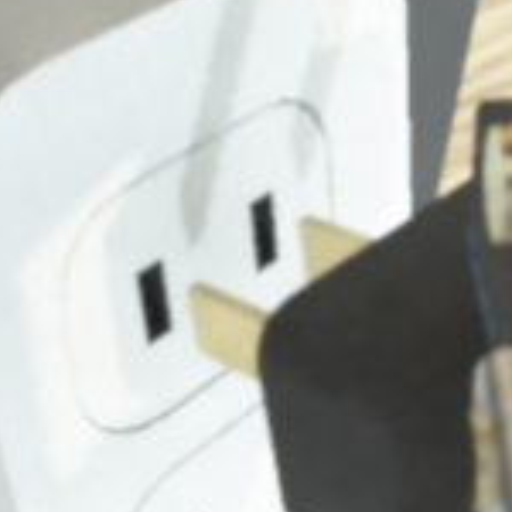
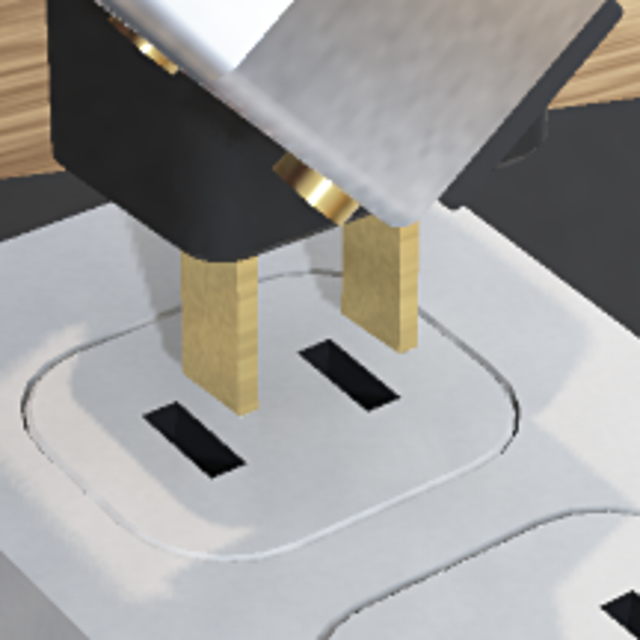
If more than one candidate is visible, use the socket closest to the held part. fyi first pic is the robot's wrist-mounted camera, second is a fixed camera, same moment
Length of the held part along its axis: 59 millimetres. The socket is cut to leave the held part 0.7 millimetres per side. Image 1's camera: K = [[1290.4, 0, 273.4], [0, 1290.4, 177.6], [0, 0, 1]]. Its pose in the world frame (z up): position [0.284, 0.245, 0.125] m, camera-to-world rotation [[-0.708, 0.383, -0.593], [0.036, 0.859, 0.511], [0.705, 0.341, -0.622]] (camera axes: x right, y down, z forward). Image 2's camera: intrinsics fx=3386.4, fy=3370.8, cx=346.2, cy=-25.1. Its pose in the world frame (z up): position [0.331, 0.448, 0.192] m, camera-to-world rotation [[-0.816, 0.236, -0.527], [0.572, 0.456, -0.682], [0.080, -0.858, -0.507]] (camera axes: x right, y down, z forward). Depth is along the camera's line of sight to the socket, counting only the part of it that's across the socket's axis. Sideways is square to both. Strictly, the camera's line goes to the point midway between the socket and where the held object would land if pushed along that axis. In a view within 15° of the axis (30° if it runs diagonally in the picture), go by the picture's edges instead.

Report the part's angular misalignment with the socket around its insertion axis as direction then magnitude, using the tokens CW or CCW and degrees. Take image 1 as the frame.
CW 2
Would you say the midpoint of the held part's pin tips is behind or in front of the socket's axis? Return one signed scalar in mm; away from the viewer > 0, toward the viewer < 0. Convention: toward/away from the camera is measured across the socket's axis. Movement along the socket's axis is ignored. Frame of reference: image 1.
1.5
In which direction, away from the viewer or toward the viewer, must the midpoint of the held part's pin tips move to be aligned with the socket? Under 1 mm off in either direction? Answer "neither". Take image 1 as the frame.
Toward
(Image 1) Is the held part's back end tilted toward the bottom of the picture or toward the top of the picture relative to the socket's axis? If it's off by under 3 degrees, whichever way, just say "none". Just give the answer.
Up
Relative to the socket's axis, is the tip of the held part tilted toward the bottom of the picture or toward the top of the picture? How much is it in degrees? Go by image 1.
Down, 5 degrees
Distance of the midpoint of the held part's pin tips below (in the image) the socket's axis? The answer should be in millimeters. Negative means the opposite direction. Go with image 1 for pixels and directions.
-0.6
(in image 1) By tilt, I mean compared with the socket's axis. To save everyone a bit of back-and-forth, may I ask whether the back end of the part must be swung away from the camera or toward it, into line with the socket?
Away
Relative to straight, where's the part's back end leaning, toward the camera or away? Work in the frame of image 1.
It's leaning toward the camera.
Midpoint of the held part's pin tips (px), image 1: [251, 280]
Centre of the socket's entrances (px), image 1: [211, 266]
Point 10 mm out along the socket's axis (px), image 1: [295, 314]
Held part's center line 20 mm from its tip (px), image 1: [436, 359]
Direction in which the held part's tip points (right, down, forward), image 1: [-0.69, -0.23, 0.68]
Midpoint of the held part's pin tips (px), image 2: [301, 365]
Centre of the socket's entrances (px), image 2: [272, 406]
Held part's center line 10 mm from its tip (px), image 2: [300, 230]
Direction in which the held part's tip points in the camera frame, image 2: [0.00, 0.91, 0.42]
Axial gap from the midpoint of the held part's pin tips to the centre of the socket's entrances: 3.3 mm
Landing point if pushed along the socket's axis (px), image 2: [297, 405]
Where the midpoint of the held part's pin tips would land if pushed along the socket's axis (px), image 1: [224, 265]
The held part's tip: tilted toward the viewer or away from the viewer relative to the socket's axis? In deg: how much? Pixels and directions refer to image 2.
Toward, 5 degrees
